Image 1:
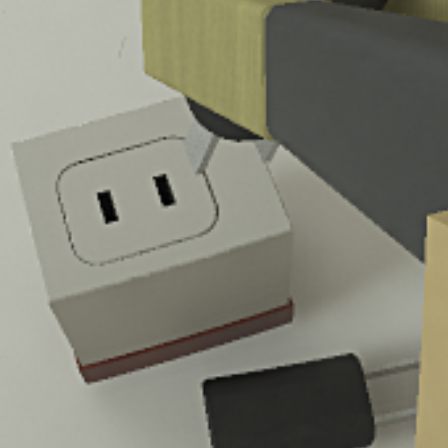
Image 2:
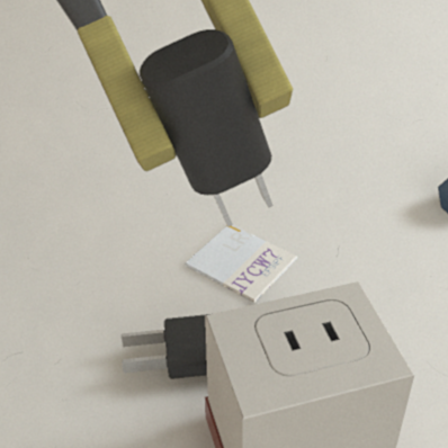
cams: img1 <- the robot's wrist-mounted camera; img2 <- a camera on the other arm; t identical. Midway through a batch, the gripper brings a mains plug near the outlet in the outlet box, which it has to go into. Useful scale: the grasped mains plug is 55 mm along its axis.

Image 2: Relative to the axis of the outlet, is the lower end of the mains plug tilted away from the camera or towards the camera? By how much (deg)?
Away, 6°
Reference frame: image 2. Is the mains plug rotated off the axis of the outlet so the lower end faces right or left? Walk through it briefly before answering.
Lower end at (247, 210)
50 mm back along its center line: (190, 70)
If it were straight, that would be at (250, 53)
The difference has a component of 57.5 px left
At about 4.1 px/mm, that's 57.5 / 4.1 = 14.0 mm
Its upper end leans asin(14.0 / 50) = 16° that way, so its lower end points right
Answer: Right
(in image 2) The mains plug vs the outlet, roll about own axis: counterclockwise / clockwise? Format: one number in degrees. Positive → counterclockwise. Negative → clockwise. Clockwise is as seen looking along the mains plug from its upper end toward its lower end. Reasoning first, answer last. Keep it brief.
Across its lower end, its midline runs from (225, 221) to (269, 200)
Matched to the outlet, that would run from (224, 220) to (269, 200)
So it's rolled about 2° counterclockwise
Answer: 2
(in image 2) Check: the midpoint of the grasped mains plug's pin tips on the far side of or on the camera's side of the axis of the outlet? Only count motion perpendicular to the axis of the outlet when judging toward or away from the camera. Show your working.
Image 2: lower end at (247, 210), outlet at (311, 335)
Image 1: lower end at (226, 154), outlet at (136, 198)
Let g be the gap along the axis, d the offset away from image 2's camera, and s the offset to the right in image 2
s ≈ -21.3 mm
In image 2 it looks 33.1 mm out along the axis: 0.65 g + 0.76 d + 0.05 s = 33.1
In image 1 it looks 3.8 mm out along the axis: 0.47 g - 0.84 d + 0.28 s = 3.8
Solving: g = 40.0 mm, d = 10.8 mm
Answer: Far side
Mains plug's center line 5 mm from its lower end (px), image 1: (234, 138)
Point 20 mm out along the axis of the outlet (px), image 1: (125, 152)
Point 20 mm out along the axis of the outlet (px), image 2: (316, 290)
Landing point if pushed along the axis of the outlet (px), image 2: (245, 305)
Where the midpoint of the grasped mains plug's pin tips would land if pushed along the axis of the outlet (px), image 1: (232, 248)
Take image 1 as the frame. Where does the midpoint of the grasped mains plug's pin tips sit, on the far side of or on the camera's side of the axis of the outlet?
Camera's side
